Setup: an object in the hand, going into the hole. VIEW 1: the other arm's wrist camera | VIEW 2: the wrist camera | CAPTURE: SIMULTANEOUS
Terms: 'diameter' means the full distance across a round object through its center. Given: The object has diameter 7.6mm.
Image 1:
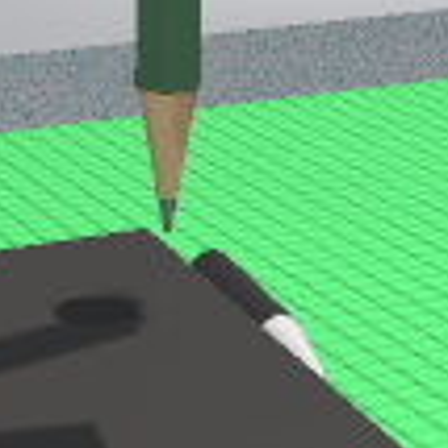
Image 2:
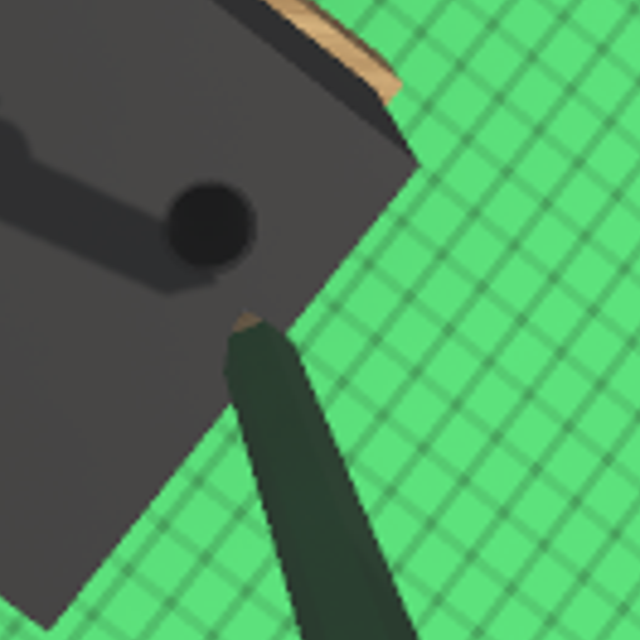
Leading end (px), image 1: [166, 232]
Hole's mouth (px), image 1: [96, 305]
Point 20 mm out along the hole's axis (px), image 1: [90, 136]
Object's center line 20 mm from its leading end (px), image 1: [168, 55]
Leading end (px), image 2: [243, 312]
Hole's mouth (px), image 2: [209, 227]
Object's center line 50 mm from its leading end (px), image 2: [299, 471]
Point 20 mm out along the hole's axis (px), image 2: [213, 273]
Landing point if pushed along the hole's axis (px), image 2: [240, 290]
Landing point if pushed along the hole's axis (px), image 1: [168, 306]
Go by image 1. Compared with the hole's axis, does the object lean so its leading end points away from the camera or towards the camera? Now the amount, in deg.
Towards, 3°
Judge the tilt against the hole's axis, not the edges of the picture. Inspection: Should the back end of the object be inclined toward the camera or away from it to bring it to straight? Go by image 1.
The back end should be inclined 3° toward the camera.
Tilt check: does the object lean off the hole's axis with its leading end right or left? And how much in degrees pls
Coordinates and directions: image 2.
Left, 3°
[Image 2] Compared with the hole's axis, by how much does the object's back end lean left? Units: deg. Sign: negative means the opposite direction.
-3
